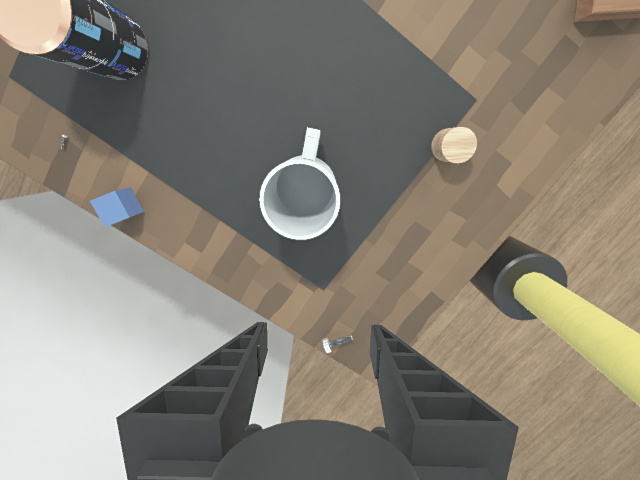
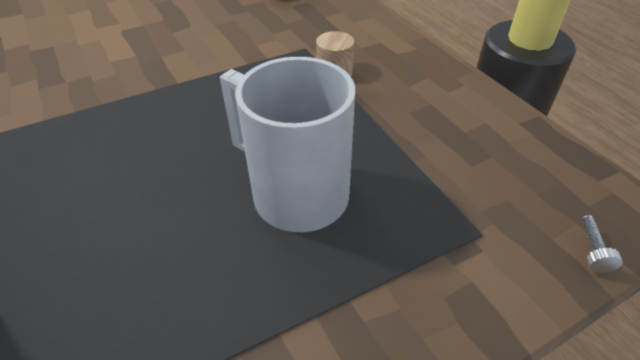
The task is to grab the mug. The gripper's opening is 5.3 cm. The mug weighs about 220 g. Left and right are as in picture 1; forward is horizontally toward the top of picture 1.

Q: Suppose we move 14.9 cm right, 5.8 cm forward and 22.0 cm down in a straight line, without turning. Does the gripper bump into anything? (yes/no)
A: no
